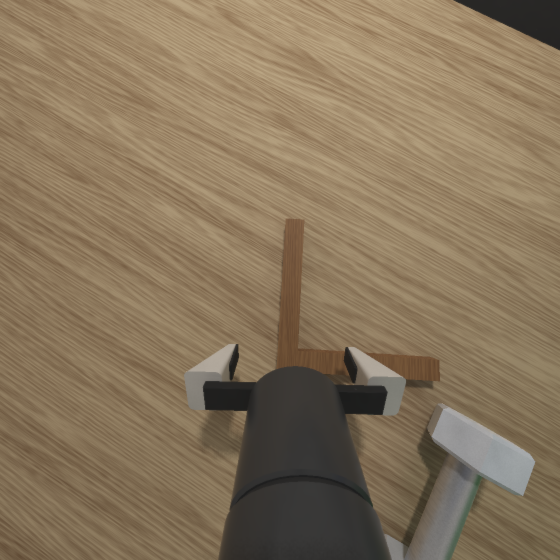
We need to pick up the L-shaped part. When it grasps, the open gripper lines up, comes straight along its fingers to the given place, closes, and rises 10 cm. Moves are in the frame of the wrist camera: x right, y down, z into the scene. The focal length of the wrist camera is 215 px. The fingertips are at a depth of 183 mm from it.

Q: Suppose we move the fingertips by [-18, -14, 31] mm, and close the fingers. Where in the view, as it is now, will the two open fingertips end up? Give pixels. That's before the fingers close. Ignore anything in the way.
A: [226, 326] and [316, 329]

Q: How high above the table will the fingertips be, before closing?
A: 15 mm

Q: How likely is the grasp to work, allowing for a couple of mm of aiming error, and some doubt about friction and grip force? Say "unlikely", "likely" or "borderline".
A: borderline

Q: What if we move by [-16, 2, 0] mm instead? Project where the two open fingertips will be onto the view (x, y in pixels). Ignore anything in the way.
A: [220, 353] and [326, 355]

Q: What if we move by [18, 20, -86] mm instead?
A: [242, 457] and [442, 463]

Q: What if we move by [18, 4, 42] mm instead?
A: [263, 341] and [349, 343]

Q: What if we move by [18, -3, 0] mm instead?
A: [259, 347] and [365, 350]

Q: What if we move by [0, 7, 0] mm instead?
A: [238, 359] and [344, 362]

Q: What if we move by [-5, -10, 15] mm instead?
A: [236, 335] and [333, 337]
